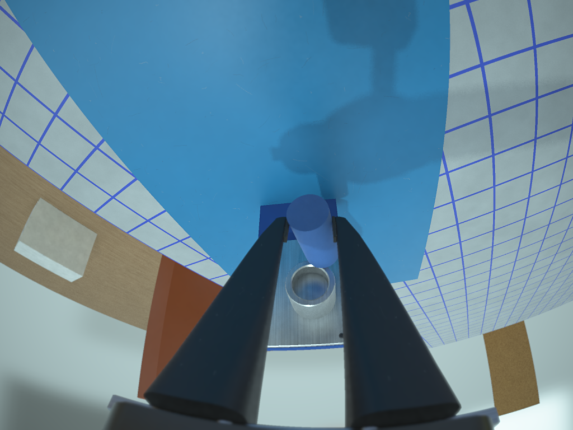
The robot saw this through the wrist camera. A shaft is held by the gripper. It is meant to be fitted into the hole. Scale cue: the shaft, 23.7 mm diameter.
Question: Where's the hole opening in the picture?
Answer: (309, 282)
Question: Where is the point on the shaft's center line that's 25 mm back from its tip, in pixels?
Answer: (316, 235)
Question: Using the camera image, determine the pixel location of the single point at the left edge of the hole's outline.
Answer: (291, 285)
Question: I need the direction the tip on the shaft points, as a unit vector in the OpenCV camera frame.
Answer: [0.26, 0.51, 0.82]
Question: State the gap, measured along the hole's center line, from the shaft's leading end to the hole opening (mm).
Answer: 2
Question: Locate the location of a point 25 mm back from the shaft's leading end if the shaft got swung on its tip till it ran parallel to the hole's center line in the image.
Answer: (320, 232)
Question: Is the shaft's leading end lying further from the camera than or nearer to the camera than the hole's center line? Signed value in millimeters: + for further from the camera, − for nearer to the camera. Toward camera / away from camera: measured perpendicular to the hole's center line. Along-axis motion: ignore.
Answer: 20
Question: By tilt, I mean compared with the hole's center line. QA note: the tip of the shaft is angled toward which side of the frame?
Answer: Right
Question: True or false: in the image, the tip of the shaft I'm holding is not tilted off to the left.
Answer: True
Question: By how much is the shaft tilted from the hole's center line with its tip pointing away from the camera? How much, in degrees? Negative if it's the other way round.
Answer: 4
